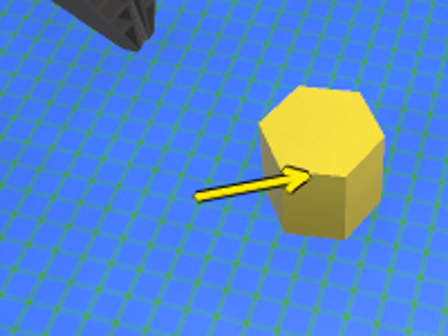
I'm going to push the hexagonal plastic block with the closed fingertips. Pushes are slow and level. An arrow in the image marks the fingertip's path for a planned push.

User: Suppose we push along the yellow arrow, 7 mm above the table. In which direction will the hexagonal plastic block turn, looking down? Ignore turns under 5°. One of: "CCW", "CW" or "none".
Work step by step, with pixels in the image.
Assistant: The push goes from (198, 196) to (305, 176).
In the image, it goes mostly right.
The center of mass is at (321, 163). Projected to the push's height, it's at (322, 183).
The push's line passes above the center of mass.
Pushing right, above the center of mass, turns it clockwise.
Answer: CW
